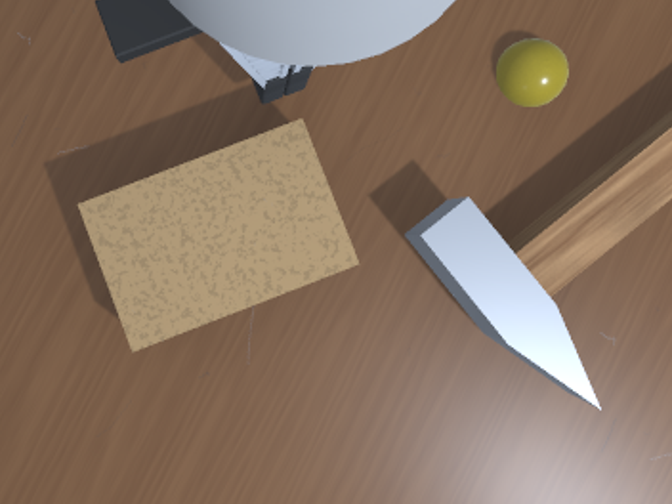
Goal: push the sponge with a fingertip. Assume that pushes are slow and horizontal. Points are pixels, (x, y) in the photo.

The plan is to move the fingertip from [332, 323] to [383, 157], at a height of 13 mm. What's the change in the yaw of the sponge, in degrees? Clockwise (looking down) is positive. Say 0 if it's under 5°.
-26

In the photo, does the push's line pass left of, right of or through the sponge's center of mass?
Right of it

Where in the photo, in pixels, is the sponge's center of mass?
[219, 233]

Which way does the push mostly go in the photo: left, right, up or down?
up
